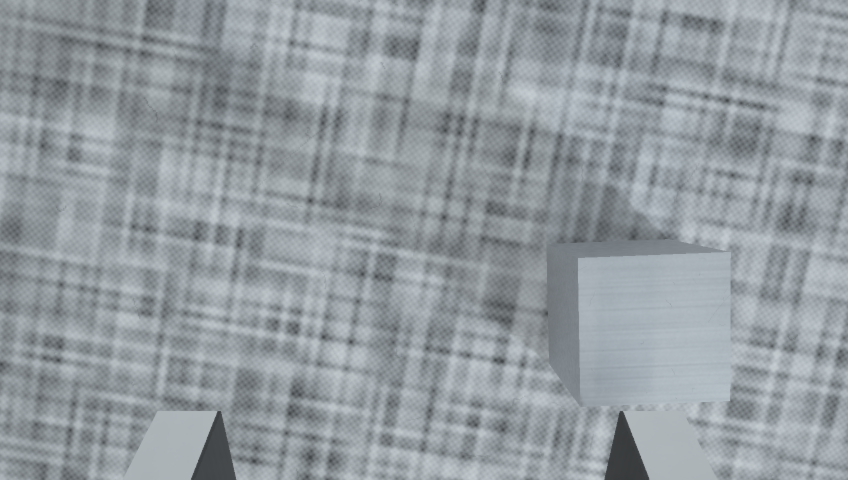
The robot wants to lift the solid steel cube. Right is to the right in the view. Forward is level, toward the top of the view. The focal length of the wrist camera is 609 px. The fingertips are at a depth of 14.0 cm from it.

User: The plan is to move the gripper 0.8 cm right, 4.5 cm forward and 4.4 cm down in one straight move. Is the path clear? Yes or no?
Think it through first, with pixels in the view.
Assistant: Path of the gripper's tip: [420, 446] to [449, 237]
Height above the table: 5.4 cm to 1.0 cm
After 1.8 cm, a finger hits the solid steel cube at [602, 404].
Answer: No
